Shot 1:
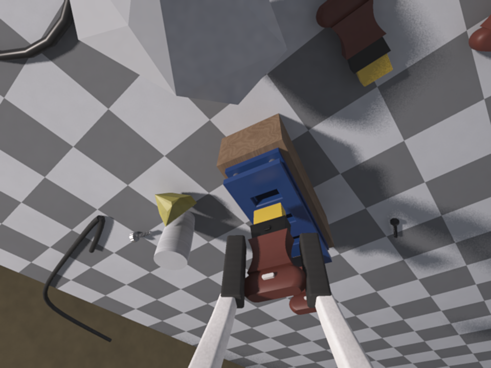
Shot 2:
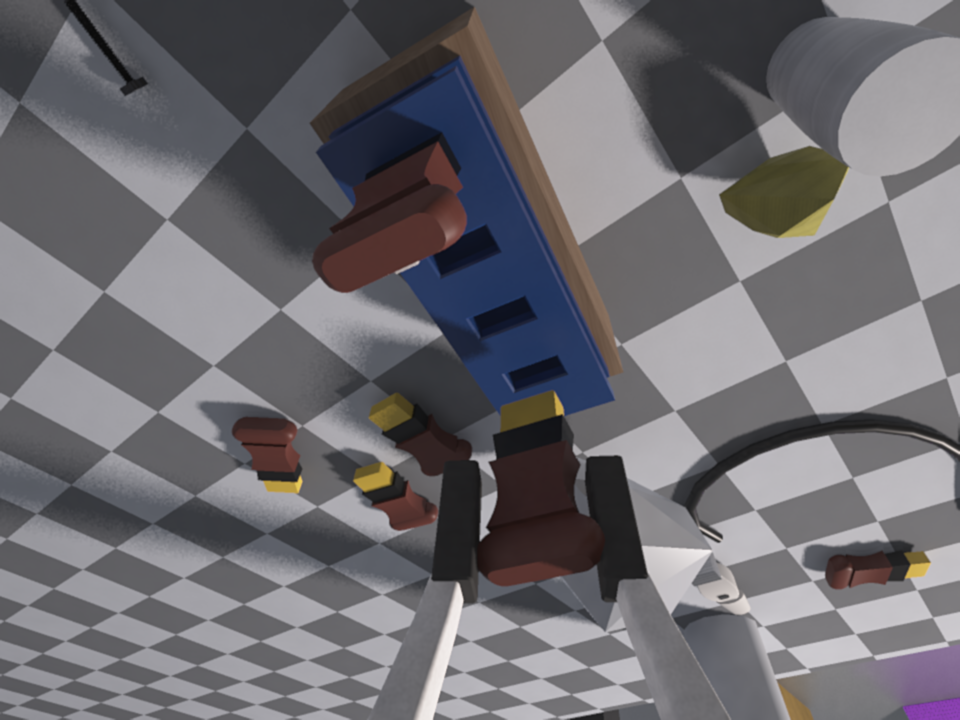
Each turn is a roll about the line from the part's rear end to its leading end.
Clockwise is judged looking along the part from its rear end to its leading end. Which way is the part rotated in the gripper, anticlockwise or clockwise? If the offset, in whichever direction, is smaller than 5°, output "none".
anticlockwise
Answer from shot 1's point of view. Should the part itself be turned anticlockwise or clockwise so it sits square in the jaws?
clockwise
